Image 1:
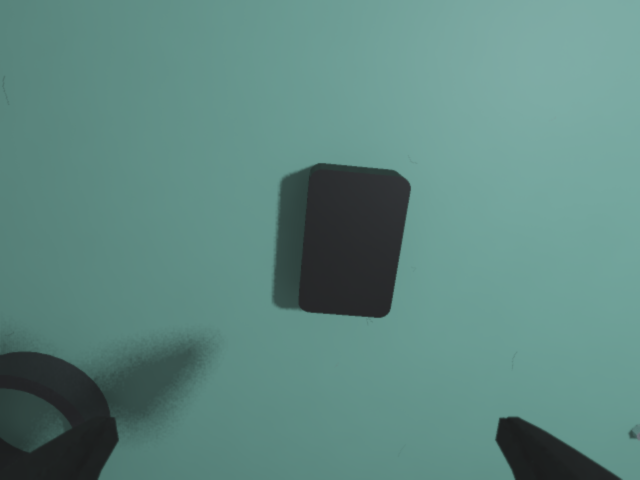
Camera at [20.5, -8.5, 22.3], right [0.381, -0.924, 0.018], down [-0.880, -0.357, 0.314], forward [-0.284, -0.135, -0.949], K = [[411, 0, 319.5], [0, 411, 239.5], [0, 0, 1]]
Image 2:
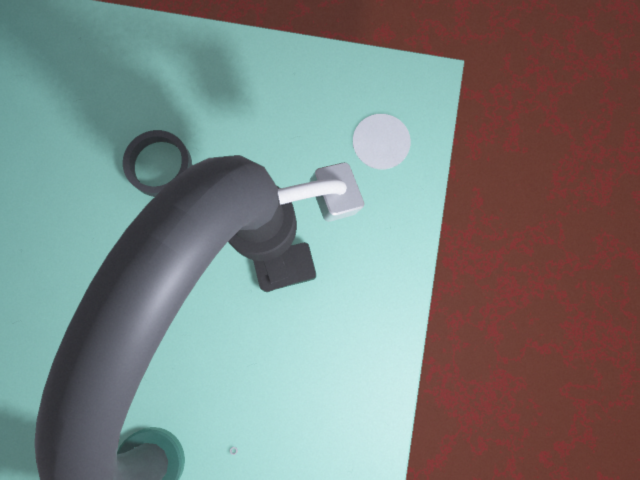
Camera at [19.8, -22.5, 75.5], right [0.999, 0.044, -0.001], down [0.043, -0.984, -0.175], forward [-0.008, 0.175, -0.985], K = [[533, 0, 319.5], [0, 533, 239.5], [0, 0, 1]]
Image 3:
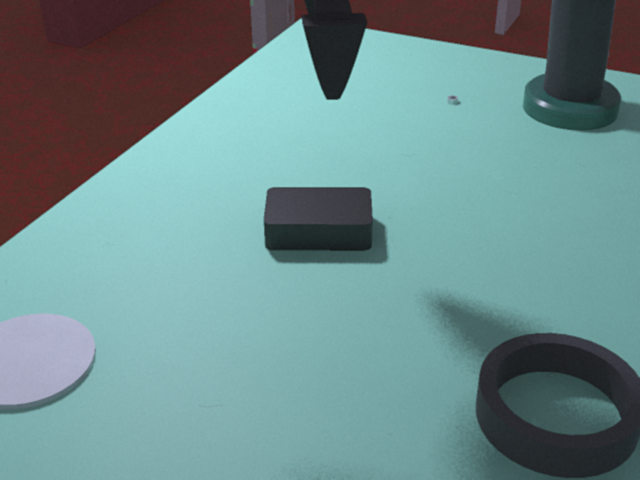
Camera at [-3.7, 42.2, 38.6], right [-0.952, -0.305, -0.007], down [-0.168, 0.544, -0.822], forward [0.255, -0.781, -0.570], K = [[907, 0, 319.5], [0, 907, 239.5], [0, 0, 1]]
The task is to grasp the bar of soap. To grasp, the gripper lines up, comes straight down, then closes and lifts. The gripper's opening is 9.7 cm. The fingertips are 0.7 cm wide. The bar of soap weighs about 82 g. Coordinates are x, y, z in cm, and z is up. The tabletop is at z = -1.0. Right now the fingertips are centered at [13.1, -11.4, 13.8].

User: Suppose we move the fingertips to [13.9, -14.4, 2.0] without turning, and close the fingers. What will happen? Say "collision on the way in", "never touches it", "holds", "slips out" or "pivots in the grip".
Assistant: never touches it

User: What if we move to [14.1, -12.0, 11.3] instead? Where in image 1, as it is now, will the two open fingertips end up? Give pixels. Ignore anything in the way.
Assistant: [180, 349] and [494, 350]

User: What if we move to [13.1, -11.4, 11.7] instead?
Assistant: [148, 376] and [467, 377]
